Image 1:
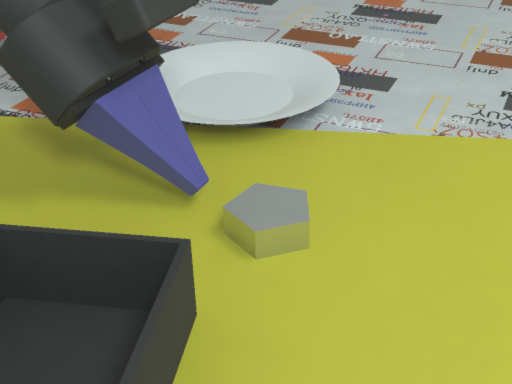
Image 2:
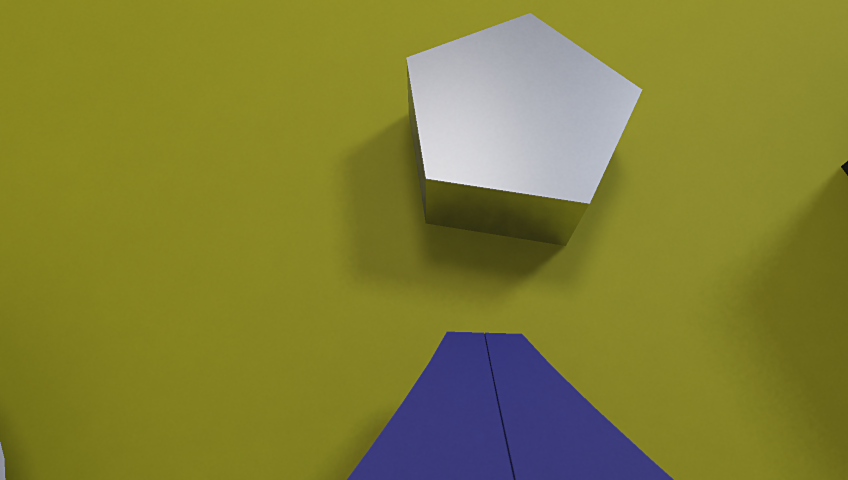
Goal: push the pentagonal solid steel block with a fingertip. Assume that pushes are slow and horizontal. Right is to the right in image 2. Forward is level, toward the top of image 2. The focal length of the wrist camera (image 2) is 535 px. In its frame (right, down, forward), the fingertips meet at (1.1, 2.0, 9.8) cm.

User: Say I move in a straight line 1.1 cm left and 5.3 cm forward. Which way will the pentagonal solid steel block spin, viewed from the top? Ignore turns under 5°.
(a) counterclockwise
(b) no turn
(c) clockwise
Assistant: c

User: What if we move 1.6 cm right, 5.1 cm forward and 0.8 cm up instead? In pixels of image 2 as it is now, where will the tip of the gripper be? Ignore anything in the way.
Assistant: (550, 101)
